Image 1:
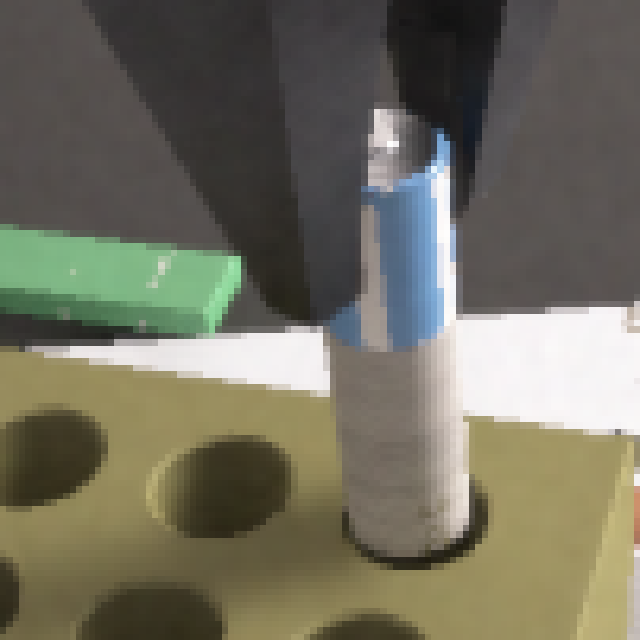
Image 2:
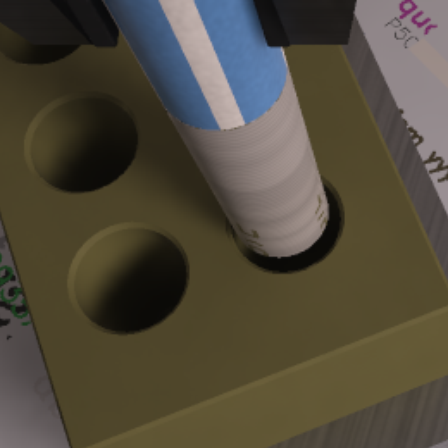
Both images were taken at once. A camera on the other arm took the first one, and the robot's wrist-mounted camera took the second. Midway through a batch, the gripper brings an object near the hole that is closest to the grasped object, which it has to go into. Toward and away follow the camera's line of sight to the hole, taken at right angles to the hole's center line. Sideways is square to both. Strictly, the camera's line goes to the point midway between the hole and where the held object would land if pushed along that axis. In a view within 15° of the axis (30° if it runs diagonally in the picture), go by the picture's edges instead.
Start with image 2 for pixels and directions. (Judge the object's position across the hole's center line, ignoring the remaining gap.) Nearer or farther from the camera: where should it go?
nearer

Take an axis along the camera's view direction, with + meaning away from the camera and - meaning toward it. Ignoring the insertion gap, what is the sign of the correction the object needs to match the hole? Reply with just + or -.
-
